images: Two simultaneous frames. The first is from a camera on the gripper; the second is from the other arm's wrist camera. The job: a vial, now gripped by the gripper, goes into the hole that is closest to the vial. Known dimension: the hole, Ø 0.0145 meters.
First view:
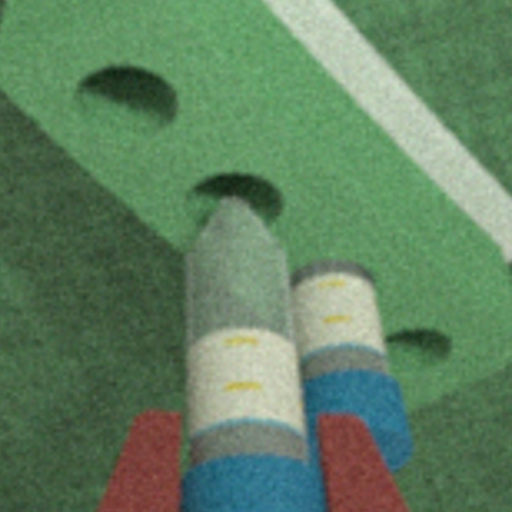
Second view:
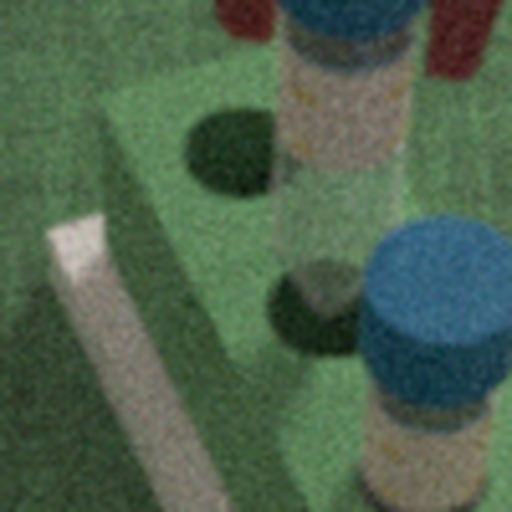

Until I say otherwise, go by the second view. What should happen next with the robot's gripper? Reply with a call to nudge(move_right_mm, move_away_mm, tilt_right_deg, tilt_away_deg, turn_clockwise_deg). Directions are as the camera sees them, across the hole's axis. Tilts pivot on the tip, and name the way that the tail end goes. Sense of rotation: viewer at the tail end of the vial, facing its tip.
nudge(0.1, -0.4, 0, 0, 0)
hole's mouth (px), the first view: (234,205)
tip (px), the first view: (233,204)
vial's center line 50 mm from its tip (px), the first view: (250,481)
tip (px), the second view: (328,305)
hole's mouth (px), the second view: (328,308)
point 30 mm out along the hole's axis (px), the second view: (340,128)
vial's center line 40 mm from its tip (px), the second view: (345,57)
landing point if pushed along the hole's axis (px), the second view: (328,306)
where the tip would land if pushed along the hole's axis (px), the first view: (233,203)
